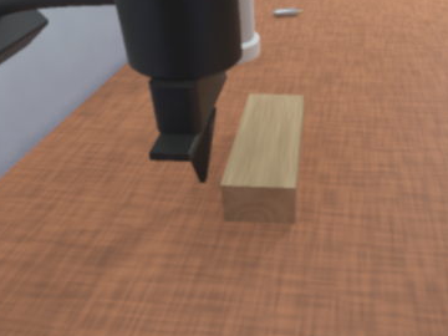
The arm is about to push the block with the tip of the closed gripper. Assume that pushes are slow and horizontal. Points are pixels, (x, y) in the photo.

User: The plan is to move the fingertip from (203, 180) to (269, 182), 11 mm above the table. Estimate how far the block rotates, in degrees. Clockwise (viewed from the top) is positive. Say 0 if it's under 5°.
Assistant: -23
